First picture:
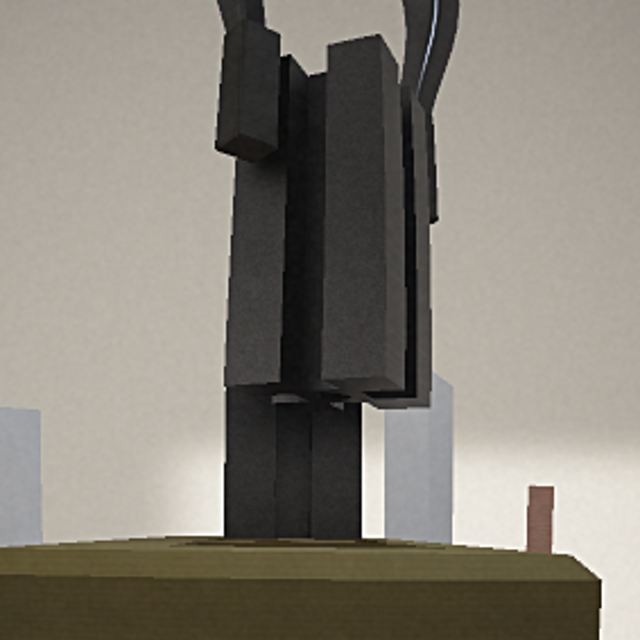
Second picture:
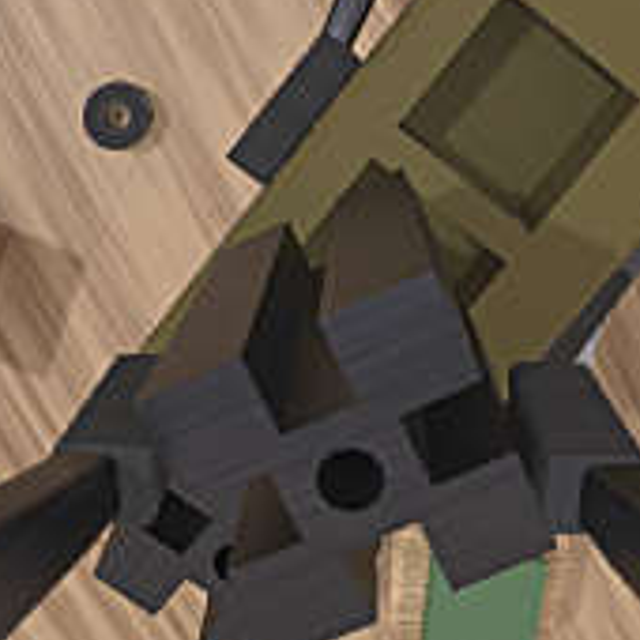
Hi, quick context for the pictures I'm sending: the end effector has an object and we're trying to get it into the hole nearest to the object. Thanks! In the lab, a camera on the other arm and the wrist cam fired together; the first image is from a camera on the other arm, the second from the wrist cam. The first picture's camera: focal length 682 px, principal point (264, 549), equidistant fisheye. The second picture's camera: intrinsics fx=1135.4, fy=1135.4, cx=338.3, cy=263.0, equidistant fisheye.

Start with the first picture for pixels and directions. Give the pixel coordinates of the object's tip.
(333, 396)
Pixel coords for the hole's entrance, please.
(295, 540)
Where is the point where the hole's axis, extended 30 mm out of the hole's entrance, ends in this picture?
(296, 379)
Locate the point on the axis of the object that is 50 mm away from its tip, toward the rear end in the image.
(337, 162)
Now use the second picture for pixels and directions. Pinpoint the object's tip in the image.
(354, 297)
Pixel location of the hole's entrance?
(386, 277)
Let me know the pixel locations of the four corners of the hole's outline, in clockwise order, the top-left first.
(372, 156), (507, 263), (399, 392), (264, 291)
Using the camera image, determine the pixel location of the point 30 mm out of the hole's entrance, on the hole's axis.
(393, 328)
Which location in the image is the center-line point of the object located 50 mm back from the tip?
(351, 408)
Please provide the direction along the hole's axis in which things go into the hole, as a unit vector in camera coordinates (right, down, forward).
[0.01, -0.24, 0.97]
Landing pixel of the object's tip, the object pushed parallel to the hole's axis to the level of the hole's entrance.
(352, 256)
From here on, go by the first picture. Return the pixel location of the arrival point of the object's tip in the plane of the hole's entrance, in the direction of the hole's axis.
(333, 540)
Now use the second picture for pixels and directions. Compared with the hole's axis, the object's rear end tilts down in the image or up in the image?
Up
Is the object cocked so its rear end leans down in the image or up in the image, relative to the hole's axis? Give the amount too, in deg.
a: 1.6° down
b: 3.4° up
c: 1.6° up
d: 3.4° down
c
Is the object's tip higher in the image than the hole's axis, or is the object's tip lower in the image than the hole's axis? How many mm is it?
Higher, 3.9 mm
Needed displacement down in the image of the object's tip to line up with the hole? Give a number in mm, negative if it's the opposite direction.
3.9
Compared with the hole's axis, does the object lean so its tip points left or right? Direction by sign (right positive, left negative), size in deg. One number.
0.7
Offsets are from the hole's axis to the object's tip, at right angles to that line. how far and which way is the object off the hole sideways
5.9 mm left
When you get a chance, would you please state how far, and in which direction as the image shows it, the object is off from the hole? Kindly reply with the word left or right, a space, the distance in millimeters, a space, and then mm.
left 5.9 mm
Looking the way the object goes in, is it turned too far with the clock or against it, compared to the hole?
With it
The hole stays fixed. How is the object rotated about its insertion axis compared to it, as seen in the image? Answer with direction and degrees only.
clockwise 26.8 degrees
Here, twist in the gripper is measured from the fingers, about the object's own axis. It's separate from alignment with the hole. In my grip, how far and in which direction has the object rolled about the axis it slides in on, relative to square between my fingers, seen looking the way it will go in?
26.2° counterclockwise
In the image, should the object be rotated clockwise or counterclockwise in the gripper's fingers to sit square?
clockwise
